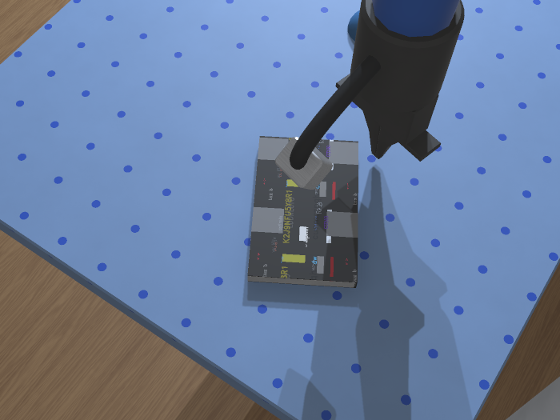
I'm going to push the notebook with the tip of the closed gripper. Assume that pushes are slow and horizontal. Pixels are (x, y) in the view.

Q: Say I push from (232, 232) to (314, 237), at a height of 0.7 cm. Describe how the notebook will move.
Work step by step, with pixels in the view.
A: In the view, it goes mostly right.
The center of mass is at (305, 208).
The push's line passes below the center of mass.
Pushing right, below the center of mass, turns it counterclockwise.
Answer: It slides, and turns counterclockwise by about 30° (seen from above).
